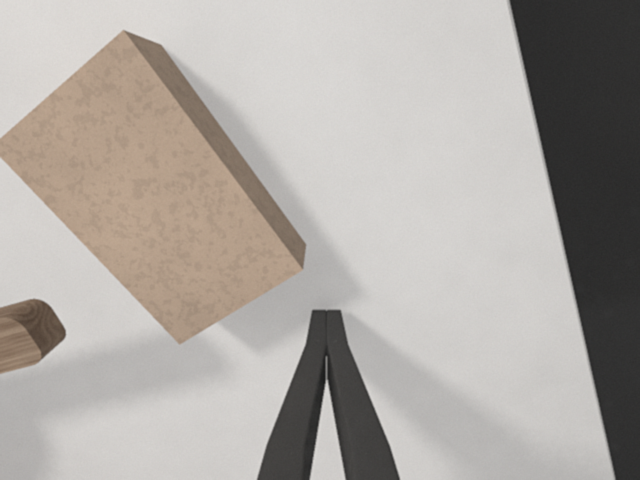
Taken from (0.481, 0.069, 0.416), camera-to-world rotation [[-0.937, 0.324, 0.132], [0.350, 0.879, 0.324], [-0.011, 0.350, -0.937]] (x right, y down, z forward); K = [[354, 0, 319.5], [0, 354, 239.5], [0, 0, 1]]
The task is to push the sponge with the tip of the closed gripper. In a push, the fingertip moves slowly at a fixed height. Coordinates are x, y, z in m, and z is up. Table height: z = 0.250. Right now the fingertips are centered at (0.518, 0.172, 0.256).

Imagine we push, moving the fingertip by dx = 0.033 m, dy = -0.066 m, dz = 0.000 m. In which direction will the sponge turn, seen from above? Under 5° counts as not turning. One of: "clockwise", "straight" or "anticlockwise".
straight

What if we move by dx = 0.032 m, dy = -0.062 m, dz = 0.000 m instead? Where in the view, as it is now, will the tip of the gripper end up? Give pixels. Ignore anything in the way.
(221, 244)

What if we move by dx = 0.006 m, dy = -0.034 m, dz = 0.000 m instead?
(292, 276)

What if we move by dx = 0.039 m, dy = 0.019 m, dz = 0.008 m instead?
(271, 383)

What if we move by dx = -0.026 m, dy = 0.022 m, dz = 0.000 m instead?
(385, 344)

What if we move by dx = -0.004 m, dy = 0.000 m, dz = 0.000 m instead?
(333, 324)
